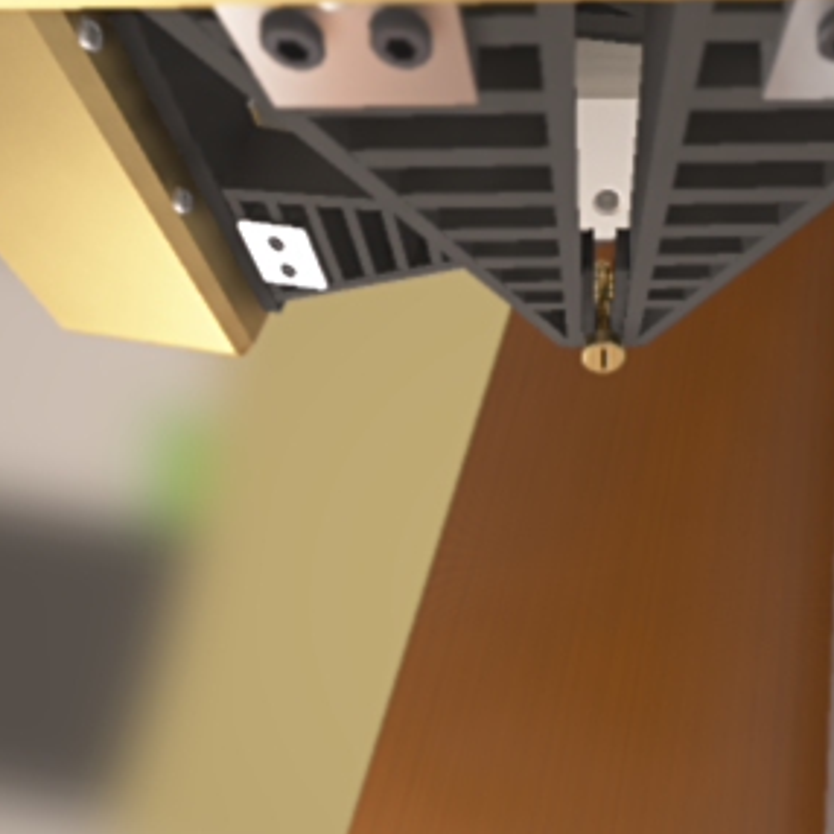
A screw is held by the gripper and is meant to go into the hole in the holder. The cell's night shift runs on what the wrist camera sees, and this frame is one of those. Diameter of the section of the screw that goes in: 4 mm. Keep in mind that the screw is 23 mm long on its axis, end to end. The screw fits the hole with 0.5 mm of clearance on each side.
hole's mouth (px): (608, 202)
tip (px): (600, 269)
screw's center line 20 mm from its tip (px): (603, 345)
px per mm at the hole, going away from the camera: 4.4
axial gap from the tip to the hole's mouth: 14.9 mm
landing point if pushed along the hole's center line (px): (597, 216)
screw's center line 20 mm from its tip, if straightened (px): (604, 346)
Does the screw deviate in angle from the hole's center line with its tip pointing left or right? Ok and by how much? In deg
0°
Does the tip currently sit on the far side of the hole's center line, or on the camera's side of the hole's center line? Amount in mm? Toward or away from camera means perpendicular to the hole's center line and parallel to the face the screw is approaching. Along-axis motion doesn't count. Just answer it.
far side, 3.1 mm
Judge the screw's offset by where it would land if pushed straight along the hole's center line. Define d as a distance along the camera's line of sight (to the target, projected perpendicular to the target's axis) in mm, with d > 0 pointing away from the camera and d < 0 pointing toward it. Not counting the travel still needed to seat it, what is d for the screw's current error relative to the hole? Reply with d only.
3.1
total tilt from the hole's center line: 1°
